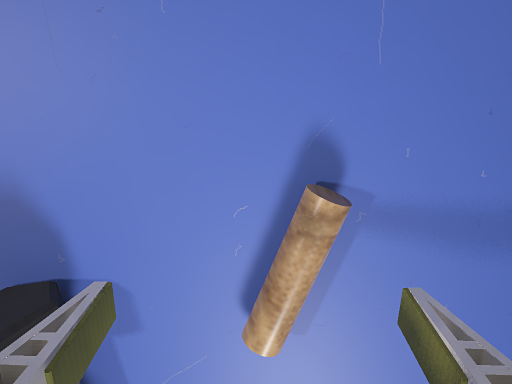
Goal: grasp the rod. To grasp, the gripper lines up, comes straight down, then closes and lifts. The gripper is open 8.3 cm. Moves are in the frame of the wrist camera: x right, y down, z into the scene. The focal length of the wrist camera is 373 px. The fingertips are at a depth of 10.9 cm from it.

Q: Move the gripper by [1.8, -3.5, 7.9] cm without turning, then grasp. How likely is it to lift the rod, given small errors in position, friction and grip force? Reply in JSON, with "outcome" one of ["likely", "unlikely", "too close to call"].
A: {"outcome": "too close to call"}

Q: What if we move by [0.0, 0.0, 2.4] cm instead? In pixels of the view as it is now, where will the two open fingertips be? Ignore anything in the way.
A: [140, 280] and [373, 285]

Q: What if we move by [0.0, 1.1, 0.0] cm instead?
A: [114, 337] and [399, 342]
